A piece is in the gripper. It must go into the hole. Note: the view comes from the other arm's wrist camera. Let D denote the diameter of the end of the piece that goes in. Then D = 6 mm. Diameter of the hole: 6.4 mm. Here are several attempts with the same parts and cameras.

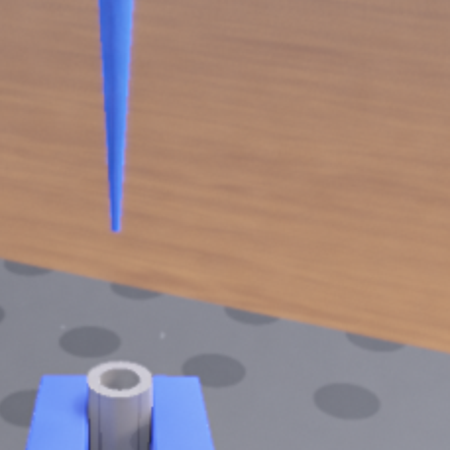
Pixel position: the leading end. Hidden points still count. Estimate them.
(115, 229)
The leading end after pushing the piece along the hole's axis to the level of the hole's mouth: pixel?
(115, 366)

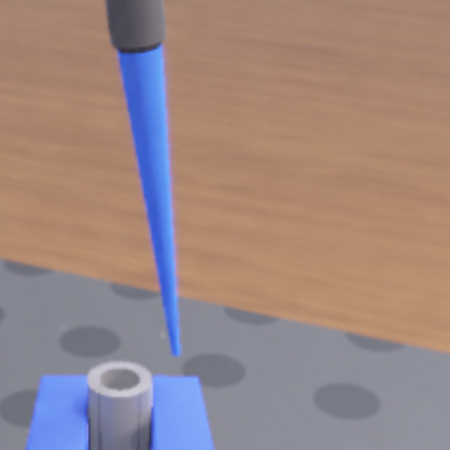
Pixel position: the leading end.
(176, 354)
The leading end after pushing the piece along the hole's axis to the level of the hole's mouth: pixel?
(175, 361)

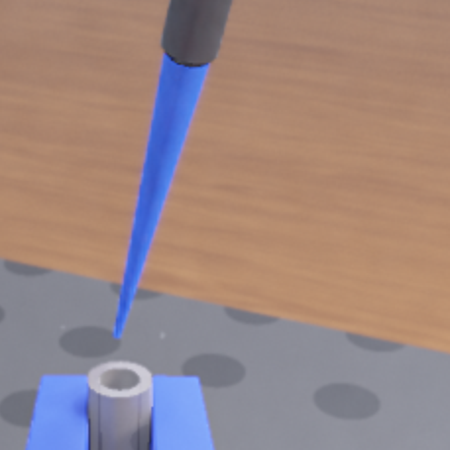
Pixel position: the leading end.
(116, 335)
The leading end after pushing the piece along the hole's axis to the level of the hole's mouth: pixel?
(116, 357)
